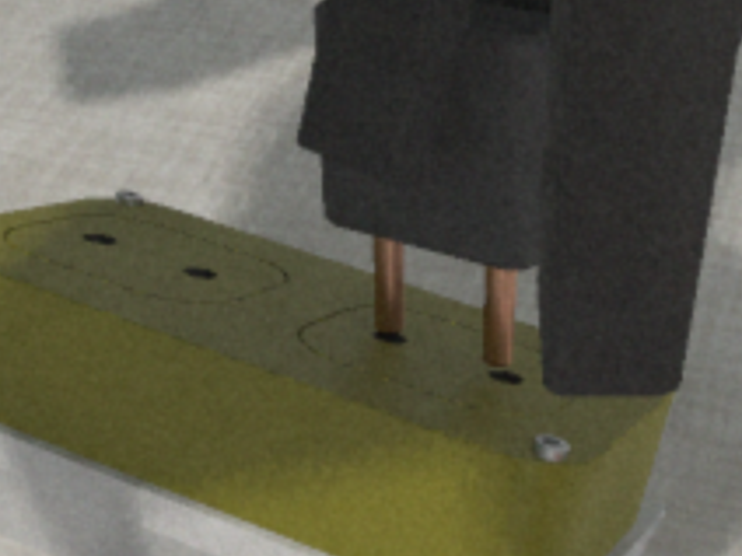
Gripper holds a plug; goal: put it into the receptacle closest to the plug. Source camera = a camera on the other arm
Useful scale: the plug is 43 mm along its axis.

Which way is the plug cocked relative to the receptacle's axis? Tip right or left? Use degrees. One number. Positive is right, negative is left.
9

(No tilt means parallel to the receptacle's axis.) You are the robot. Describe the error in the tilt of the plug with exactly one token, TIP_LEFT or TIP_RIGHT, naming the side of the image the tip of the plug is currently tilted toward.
TIP_RIGHT

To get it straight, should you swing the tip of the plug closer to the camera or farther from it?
closer

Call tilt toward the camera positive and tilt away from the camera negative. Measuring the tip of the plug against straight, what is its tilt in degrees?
-6°

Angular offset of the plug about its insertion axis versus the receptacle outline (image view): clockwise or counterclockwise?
clockwise

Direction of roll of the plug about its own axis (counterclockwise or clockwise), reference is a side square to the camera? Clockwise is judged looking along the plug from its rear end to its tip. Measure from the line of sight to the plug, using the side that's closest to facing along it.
clockwise

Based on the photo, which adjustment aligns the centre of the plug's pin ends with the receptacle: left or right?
right

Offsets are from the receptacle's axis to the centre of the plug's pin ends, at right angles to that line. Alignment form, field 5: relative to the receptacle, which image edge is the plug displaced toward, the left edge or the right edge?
Left edge
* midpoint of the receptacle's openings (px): [447, 357]
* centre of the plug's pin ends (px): [442, 346]
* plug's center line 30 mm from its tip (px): [445, 122]
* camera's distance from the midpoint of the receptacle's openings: 18.3 cm
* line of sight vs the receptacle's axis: 72 degrees
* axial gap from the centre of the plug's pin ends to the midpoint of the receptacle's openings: 1 mm
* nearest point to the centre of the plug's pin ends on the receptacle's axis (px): [448, 348]
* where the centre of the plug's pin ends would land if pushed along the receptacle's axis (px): [440, 354]
